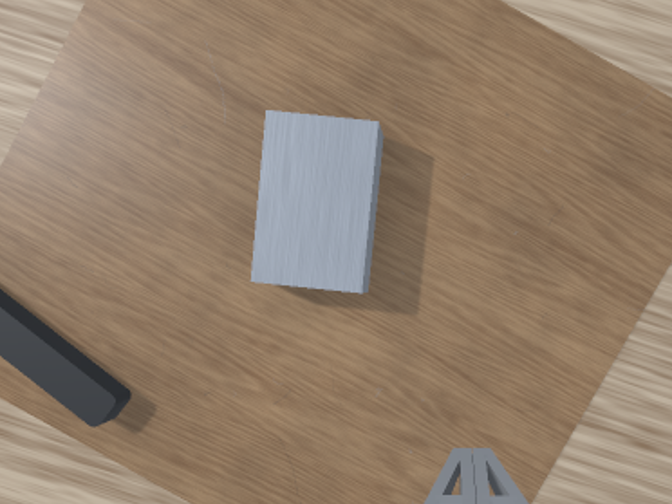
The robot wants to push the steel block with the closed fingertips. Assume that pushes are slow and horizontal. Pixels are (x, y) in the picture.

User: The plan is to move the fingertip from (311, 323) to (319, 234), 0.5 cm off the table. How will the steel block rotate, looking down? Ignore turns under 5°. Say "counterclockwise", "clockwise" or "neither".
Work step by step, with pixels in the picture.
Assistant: In the picture, it goes mostly up.
The center of mass is at (319, 205). Projected to the push's height, it's at (323, 208).
The push's line passes through the center of mass.
Pushing up, through the center of mass, slides it with almost no turn.
Answer: neither
